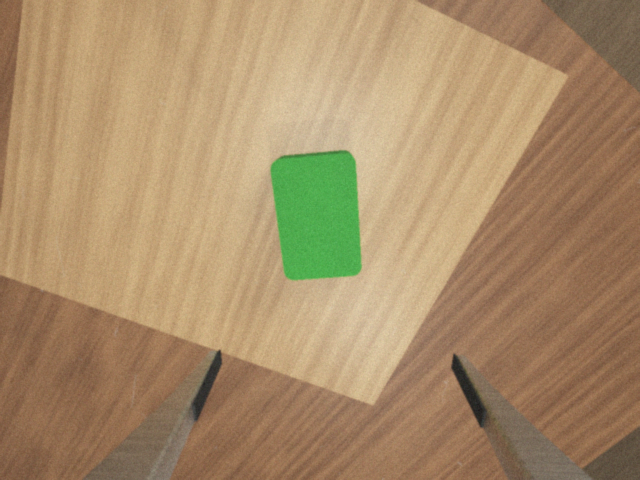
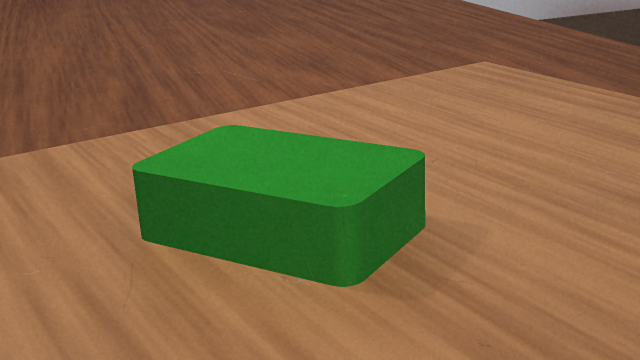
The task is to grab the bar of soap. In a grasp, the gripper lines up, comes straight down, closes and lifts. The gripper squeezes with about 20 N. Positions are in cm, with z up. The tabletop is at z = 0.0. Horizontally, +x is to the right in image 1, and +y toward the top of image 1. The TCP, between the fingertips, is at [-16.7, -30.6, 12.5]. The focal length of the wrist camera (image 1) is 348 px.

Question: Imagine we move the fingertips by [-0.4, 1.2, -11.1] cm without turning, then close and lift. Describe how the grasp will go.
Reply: It's held firmly, and lifts cleanly.
